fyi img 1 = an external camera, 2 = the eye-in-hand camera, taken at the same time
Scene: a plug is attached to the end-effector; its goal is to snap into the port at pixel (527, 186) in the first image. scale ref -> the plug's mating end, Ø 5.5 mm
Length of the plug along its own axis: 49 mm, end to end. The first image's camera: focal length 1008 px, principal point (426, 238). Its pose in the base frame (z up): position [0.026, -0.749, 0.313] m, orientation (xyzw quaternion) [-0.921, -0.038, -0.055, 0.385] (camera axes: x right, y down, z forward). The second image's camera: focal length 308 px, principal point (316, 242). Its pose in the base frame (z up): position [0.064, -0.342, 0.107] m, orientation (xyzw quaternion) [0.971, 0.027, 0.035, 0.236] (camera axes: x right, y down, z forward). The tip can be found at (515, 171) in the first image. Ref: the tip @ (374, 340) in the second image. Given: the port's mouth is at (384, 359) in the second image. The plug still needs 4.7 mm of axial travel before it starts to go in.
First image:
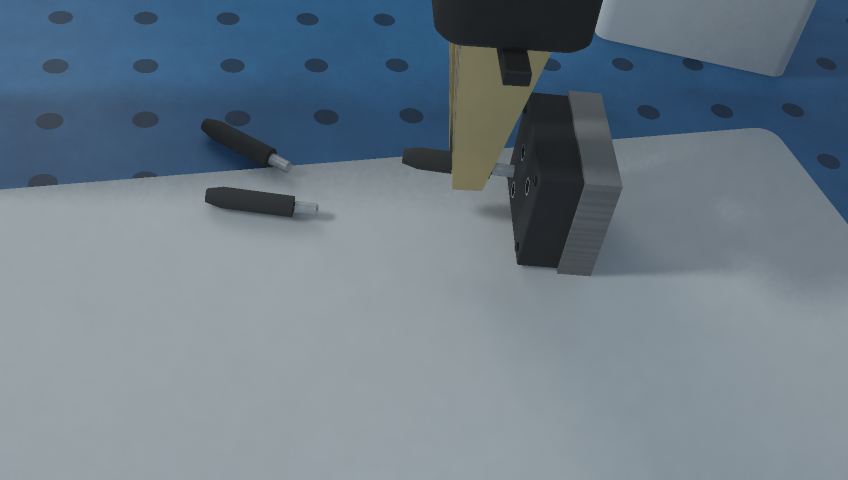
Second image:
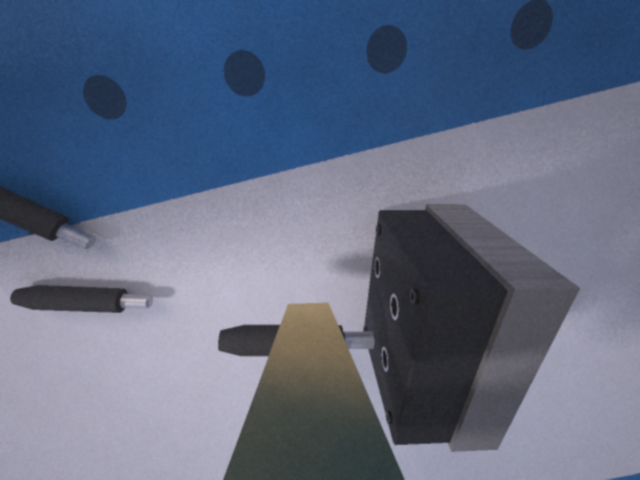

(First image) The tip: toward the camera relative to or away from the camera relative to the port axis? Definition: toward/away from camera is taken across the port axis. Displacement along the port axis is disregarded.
Away
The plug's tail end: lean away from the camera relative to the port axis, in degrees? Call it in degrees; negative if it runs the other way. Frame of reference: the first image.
1
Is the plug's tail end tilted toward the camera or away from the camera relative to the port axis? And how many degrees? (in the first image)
Away, 1 degree
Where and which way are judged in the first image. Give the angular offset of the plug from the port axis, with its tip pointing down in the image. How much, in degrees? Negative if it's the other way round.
3
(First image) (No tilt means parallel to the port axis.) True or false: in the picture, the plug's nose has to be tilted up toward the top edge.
True
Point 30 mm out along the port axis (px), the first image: (458, 180)
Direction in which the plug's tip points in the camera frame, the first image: [0.99, 0.13, 0.08]
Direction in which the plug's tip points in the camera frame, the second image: [0.99, 0.03, 0.10]
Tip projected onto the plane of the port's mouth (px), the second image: (388, 339)
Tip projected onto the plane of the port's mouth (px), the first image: (525, 172)
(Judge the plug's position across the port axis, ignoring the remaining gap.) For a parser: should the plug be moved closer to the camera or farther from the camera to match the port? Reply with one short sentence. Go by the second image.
It should be moved farther from the camera.
